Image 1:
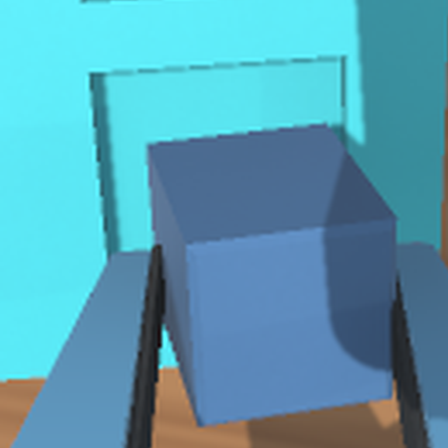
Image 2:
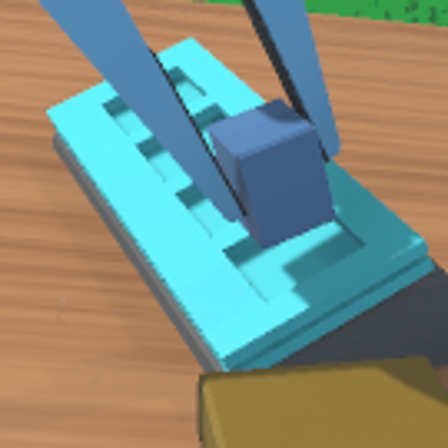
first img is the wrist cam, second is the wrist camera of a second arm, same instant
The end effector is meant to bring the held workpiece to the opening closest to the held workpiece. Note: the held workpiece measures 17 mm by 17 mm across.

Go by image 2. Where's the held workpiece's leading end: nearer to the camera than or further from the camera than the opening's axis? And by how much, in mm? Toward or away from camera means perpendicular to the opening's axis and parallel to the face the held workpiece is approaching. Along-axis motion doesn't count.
0.2 mm further
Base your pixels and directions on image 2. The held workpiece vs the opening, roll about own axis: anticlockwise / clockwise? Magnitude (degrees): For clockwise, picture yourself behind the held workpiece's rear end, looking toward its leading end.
0°
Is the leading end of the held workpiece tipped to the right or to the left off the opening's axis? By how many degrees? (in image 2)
7° left
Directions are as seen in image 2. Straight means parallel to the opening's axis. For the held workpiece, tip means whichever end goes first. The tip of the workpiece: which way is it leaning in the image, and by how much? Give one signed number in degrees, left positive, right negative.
7°
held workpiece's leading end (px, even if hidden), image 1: (239, 213)
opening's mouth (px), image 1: (224, 184)
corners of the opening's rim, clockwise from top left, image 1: (88, 73), (347, 55), (347, 284), (111, 302)
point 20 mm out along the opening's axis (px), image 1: (241, 273)
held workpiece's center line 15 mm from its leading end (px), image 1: (274, 284)
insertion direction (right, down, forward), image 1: [-0.08, -0.48, 0.87]
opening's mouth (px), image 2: (292, 247)
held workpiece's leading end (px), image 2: (284, 219)
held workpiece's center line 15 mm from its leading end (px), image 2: (268, 159)
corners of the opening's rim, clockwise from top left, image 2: (221, 250), (316, 197), (366, 245), (265, 303)
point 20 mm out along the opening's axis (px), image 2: (261, 174)
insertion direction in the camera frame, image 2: [0.26, 0.72, 0.64]
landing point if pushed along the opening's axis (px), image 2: (295, 245)
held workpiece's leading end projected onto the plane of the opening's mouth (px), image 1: (232, 183)
